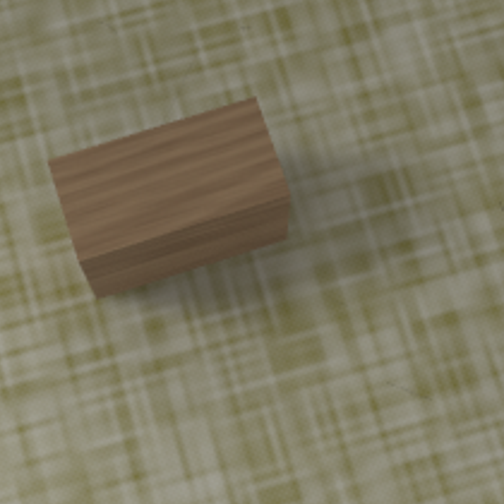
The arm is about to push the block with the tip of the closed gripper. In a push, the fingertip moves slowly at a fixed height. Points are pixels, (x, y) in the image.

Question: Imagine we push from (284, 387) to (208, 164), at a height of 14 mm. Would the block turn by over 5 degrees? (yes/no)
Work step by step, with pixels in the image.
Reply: In the image, it goes mostly up.
The center of mass is at (173, 202).
The push's line passes right of the center of mass.
Pushing up, right of the center of mass, turns it counterclockwise.
Answer: yes
